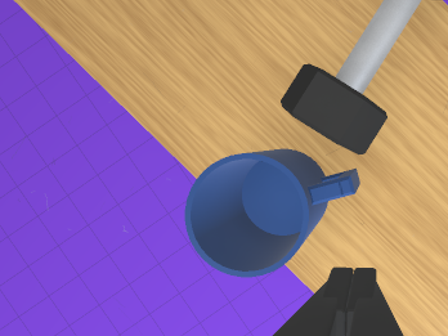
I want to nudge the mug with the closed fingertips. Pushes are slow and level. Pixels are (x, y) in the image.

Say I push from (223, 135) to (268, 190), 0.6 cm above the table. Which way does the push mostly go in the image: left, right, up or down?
down

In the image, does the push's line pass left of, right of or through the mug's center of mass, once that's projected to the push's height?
Left of it

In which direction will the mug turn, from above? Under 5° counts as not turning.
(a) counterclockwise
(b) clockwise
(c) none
a
